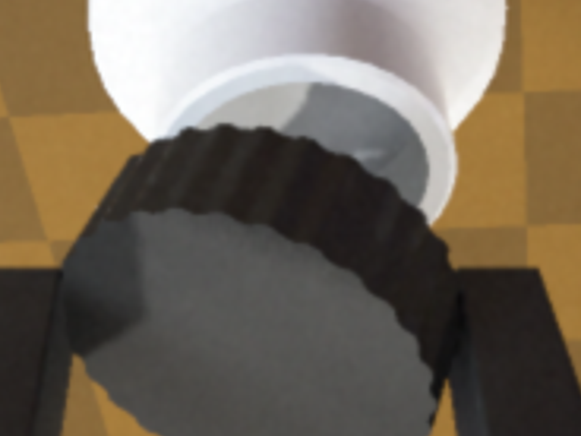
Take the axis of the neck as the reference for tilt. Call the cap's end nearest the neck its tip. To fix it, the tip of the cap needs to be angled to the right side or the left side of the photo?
It needs to be angled to the left side.
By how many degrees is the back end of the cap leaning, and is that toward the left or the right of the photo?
19°, toward the left.
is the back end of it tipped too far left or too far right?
left
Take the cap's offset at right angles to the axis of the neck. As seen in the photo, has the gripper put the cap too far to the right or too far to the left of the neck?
It has put it too far to the left.
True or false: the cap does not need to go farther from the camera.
True
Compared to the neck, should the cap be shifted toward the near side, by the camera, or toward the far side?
Toward the near side, 0.8 mm.
